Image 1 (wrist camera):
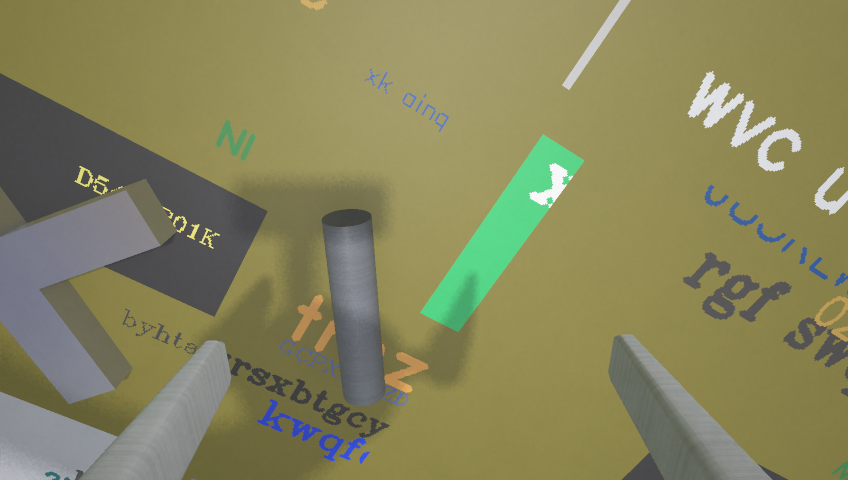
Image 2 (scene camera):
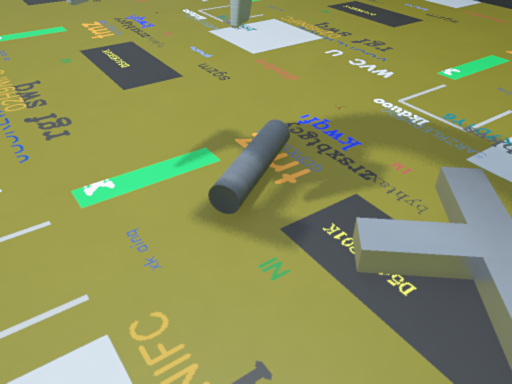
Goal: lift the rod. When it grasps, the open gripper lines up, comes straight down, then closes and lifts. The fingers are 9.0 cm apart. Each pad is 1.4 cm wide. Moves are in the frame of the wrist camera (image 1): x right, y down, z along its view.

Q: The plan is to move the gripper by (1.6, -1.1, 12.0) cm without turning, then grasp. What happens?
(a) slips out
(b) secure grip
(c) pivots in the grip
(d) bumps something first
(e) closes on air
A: d

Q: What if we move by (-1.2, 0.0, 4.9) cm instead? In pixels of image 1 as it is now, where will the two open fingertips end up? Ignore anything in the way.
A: (250, 325) and (521, 321)

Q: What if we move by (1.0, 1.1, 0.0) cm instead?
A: (272, 406) and (654, 400)

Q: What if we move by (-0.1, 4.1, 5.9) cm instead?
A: (291, 436) and (546, 431)

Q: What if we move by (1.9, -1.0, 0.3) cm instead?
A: (313, 315) and (686, 309)

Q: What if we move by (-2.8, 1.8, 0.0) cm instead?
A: (109, 437) and (493, 431)

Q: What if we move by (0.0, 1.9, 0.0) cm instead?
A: (228, 441) and (610, 435)

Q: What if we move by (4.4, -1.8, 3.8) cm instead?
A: (418, 273) and (707, 269)

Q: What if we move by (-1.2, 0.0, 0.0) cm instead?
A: (178, 360) and (562, 354)
